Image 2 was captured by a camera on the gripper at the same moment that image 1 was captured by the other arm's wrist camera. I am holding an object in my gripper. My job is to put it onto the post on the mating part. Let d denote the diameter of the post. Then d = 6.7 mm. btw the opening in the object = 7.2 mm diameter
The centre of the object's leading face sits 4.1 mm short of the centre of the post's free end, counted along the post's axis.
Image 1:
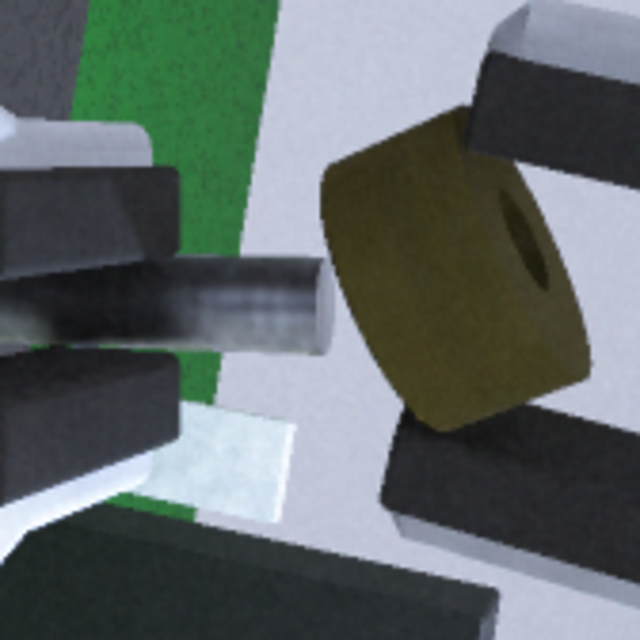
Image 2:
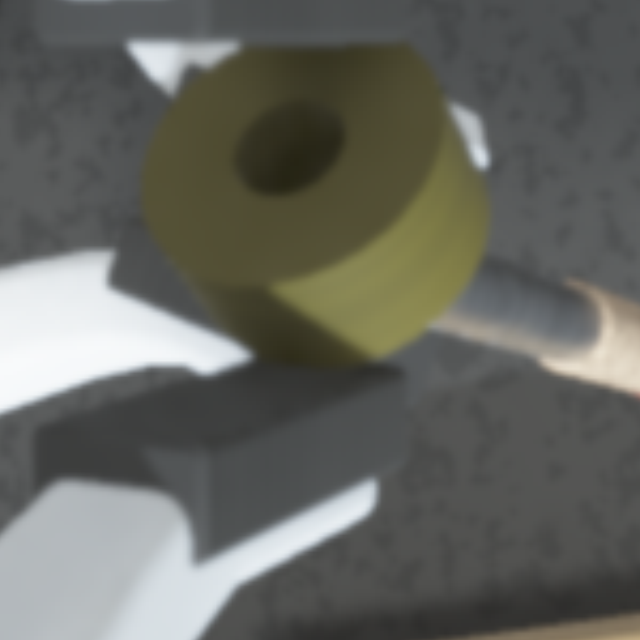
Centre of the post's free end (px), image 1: (325, 306)
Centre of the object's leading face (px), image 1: (388, 295)
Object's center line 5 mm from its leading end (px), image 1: (456, 267)
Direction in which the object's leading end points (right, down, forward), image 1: [-0.83, 0.41, 0.39]
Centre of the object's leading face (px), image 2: (343, 237)
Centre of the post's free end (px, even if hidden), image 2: (355, 253)
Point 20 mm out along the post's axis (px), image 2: (207, 203)
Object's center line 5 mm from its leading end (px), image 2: (316, 192)
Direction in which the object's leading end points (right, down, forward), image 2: [0.34, 0.64, 0.69]
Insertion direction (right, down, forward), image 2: [0.43, 0.26, 0.86]
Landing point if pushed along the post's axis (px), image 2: (370, 246)
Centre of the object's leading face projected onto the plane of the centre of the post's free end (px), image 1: (328, 294)
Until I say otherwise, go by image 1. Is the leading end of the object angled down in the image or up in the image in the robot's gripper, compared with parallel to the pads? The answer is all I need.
Down
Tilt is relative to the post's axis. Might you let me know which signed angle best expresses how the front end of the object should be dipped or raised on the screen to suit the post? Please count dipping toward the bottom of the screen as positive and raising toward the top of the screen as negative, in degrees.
-23°
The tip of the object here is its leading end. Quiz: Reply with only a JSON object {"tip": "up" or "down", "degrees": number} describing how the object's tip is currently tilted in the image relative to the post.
{"tip": "down", "degrees": 23}
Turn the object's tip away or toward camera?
toward
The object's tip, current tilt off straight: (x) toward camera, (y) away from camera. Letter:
y
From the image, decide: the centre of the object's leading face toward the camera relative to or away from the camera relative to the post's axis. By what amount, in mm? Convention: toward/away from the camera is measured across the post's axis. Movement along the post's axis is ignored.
Away, 0.8 mm
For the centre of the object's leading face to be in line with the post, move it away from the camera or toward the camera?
Toward
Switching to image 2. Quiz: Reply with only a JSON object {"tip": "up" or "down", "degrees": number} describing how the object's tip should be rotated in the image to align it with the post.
{"tip": "up", "degrees": 24}
